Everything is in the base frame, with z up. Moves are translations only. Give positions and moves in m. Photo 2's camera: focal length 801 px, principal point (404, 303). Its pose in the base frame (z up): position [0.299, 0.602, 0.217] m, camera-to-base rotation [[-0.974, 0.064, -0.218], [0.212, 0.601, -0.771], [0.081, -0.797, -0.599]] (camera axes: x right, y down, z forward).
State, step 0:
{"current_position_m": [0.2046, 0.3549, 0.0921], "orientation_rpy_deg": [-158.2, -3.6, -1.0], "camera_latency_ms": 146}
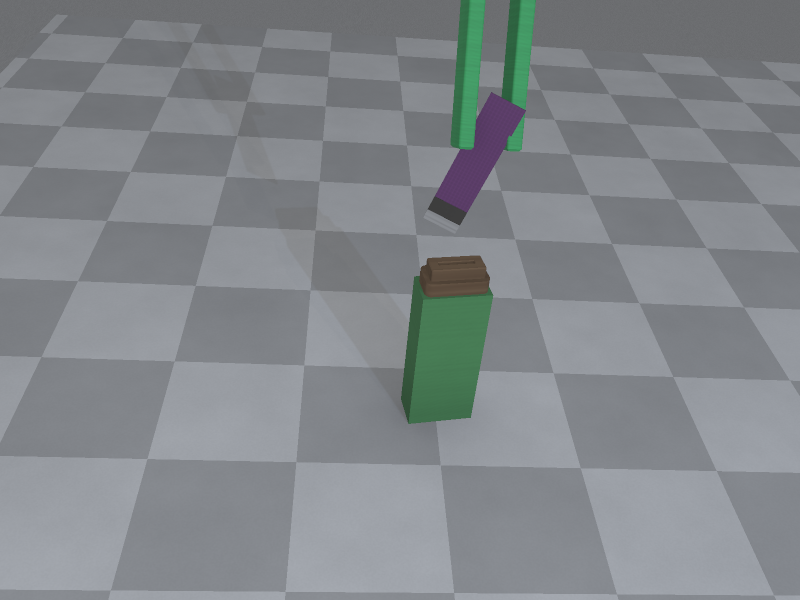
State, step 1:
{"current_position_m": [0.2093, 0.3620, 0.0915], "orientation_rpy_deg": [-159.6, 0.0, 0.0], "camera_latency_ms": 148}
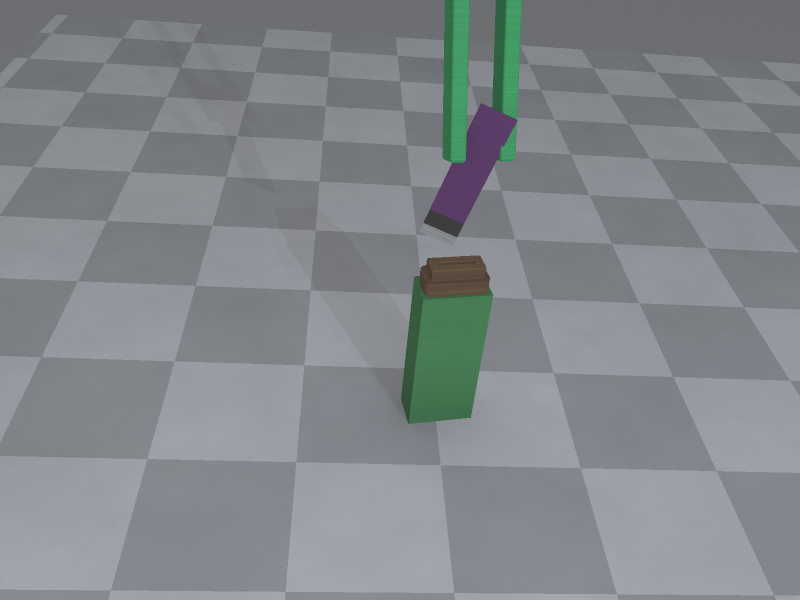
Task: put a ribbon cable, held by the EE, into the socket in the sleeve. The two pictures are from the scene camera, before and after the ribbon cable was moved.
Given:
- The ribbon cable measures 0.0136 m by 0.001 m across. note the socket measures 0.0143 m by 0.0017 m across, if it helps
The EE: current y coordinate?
0.3620
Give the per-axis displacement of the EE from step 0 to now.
[0.0047, 0.0071, -0.0006]
